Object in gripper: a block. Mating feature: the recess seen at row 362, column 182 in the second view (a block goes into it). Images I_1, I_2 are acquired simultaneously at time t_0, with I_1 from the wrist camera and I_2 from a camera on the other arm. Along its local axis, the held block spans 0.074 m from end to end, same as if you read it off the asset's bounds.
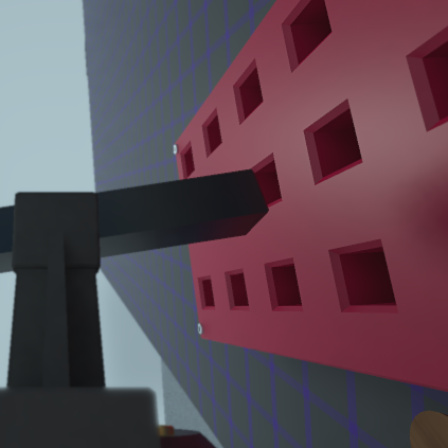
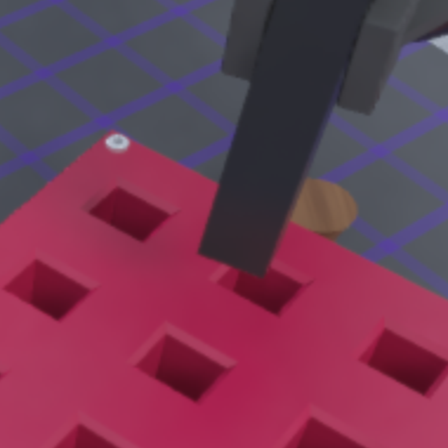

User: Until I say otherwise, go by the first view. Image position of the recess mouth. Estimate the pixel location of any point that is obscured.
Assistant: x=330, y=144

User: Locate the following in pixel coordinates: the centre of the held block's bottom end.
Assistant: x=251, y=202

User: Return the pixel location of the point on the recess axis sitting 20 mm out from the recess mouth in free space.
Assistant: x=256, y=149

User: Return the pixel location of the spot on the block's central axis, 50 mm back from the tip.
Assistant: x=62, y=231

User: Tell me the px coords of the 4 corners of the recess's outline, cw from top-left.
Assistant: x=307, y=133, x=344, y=107, x=356, y=158, x=316, y=178

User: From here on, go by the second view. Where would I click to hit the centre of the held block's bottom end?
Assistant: x=237, y=253

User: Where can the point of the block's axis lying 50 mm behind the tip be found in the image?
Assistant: x=309, y=46

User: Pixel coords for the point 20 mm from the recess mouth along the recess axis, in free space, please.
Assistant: x=198, y=301

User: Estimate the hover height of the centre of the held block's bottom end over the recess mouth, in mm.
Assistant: 23.7 mm

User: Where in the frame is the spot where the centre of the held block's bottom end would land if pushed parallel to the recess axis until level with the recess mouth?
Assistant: x=215, y=327

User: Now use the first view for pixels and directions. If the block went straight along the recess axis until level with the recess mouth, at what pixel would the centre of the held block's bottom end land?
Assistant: x=341, y=196

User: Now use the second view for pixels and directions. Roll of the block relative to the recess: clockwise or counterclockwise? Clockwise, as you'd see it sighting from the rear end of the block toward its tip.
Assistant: counterclockwise

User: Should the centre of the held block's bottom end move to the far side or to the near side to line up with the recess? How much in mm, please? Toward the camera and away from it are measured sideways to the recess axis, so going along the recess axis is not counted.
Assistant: near side, 13.5 mm

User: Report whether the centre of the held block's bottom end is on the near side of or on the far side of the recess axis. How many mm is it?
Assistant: far side, 13.5 mm

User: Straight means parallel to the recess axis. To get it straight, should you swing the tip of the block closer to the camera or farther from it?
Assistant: farther

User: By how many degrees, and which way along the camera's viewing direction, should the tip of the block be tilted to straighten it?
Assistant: 4° away from the camera

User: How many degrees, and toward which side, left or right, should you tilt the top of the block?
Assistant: 2 degrees, left

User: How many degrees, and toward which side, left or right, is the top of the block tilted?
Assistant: 2 degrees, right

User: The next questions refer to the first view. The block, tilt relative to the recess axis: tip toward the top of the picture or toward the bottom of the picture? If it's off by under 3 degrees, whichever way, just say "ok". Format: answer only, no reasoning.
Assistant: up

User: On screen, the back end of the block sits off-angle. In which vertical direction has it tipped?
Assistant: Down

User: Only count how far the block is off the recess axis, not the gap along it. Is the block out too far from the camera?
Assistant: No
